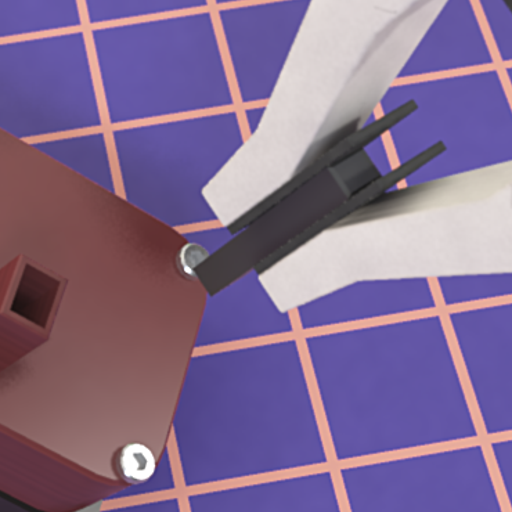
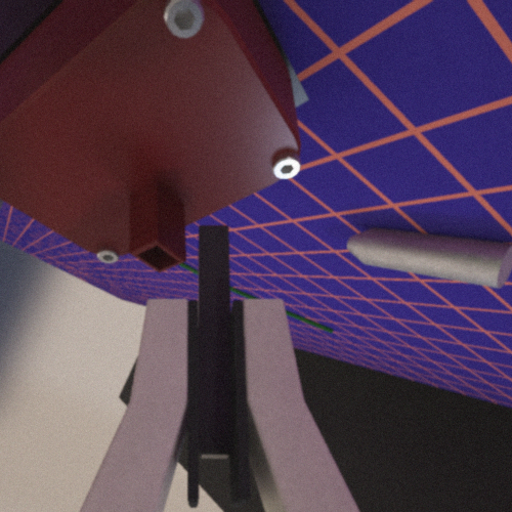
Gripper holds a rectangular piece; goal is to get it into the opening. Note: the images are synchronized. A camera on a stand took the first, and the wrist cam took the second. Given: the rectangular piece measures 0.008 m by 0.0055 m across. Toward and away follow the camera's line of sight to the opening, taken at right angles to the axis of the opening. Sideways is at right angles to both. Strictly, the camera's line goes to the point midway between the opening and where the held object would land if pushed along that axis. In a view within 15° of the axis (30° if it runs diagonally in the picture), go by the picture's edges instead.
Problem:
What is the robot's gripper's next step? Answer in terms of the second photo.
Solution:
Tilt the rectangular piece's rear end 3° right and 3° toward the camera, pivoting on its tip. Roll it 35° counterclockwise, as seen from its rear end. Shift the rectangular piece 12 mm left and 25 mm away from the camera. Then guide it straight in.
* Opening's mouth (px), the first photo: (35, 295)
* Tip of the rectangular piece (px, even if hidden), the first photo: (216, 273)
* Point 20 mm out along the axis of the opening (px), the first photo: (96, 252)
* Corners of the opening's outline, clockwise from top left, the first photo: (26, 262), (60, 281), (44, 329), (9, 309)
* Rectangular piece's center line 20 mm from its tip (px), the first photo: (279, 227)
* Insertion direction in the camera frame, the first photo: [-0.50, 0.39, 0.77]
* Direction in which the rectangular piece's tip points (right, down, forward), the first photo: [-0.44, 0.40, 0.80]
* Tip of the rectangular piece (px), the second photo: (212, 235)
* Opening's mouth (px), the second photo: (158, 258)
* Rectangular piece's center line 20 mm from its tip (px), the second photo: (213, 332)
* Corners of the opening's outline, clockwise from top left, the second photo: (136, 255), (157, 245), (179, 261), (159, 270)
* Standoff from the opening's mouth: 12 mm
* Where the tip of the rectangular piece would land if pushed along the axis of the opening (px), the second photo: (209, 187)
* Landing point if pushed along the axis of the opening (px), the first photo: (179, 297)

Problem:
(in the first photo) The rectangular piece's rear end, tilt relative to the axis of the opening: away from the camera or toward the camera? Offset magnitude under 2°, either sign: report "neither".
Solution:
Toward

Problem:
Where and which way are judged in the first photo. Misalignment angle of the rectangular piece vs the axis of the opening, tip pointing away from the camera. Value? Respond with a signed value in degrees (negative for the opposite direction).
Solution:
3
